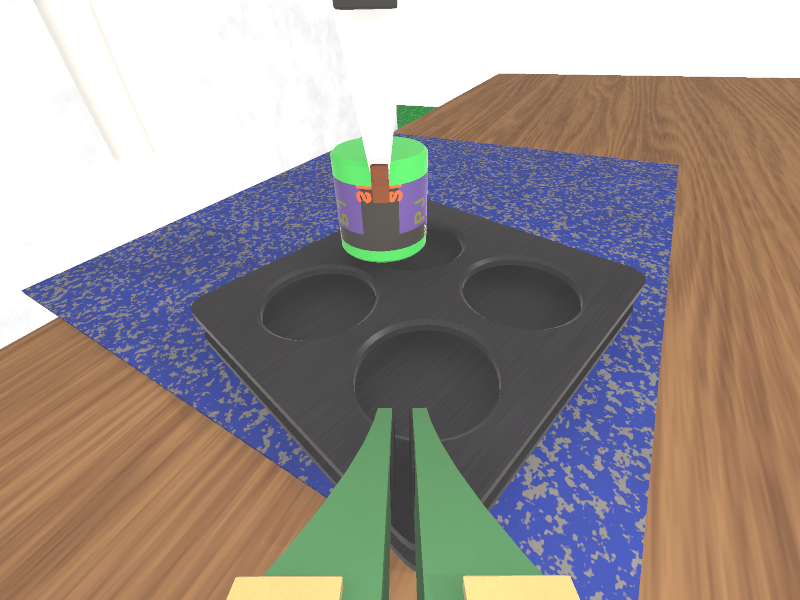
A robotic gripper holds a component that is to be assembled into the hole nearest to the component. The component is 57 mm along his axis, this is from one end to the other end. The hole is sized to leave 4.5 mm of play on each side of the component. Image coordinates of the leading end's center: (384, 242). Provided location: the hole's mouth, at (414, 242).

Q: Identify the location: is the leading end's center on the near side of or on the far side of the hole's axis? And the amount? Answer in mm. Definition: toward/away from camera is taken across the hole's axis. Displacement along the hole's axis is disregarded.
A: 4.9 mm to the near side
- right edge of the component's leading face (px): (422, 240)
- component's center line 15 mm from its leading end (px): (383, 220)
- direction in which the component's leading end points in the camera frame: [0.02, 0.79, 0.62]
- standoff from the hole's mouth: 4.0 mm
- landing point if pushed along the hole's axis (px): (384, 247)
